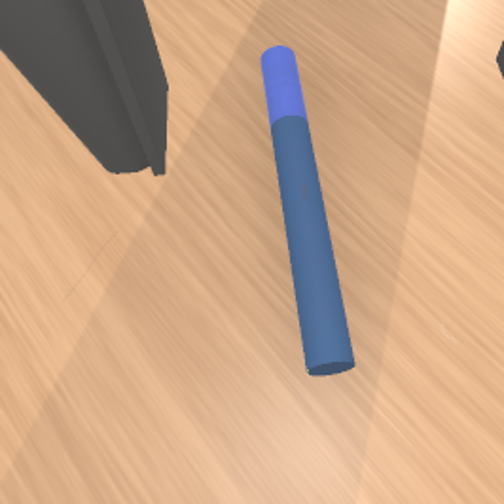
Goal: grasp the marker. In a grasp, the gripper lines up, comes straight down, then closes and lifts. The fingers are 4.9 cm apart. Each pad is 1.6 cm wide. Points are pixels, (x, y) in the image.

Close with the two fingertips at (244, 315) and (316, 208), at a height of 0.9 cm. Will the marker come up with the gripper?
No.
